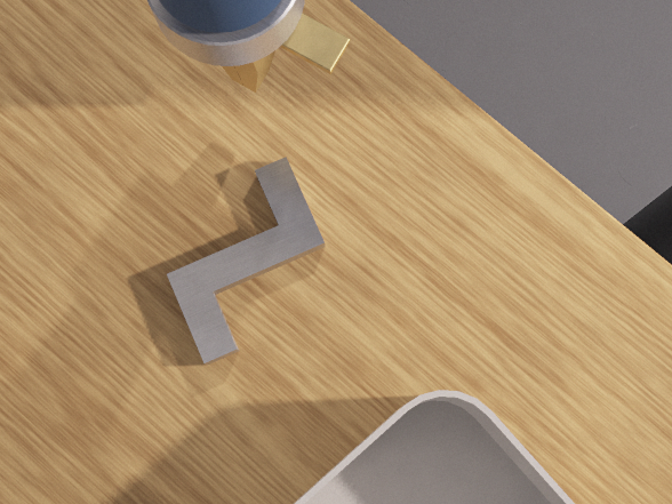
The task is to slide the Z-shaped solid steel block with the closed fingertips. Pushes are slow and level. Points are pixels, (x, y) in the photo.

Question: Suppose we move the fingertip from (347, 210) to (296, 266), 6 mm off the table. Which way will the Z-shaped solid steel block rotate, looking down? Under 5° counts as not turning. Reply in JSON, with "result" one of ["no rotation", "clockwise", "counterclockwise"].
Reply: {"result": "clockwise"}
